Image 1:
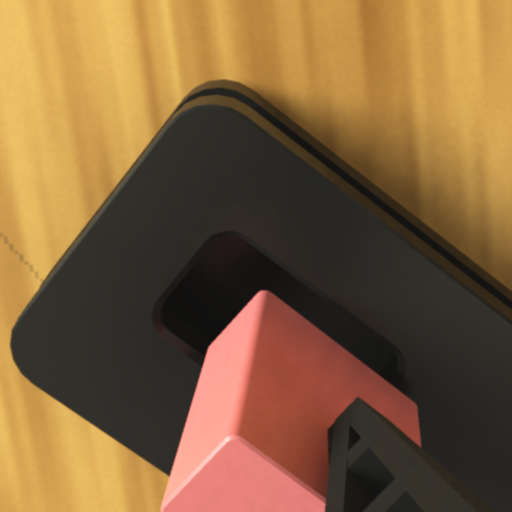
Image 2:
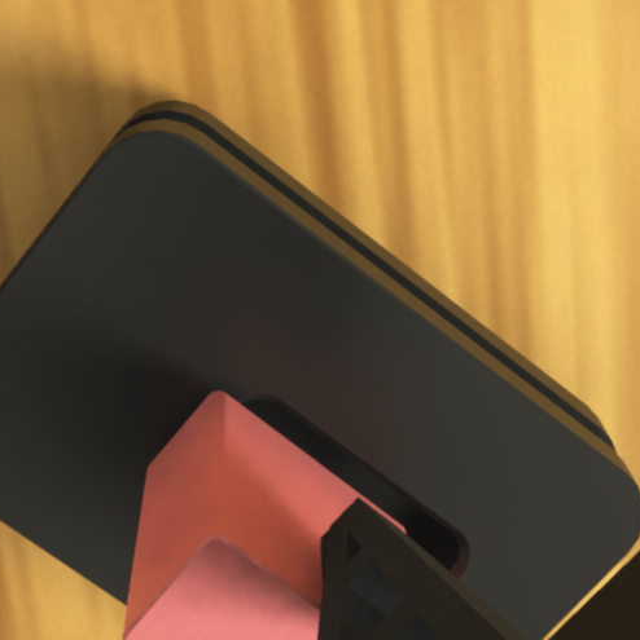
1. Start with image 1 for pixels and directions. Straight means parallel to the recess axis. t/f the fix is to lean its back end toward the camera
true

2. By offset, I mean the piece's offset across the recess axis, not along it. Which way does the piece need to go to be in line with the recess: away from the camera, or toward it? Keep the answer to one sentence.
It needs to go toward the camera.

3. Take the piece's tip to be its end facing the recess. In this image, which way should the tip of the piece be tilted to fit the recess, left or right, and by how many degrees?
Left, 3 degrees

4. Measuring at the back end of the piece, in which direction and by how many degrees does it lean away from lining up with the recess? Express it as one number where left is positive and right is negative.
+3°

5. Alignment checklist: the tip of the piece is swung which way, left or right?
right

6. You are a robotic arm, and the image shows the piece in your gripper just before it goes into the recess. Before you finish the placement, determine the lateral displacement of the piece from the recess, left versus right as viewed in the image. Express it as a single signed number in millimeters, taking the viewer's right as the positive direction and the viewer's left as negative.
+4.9 mm
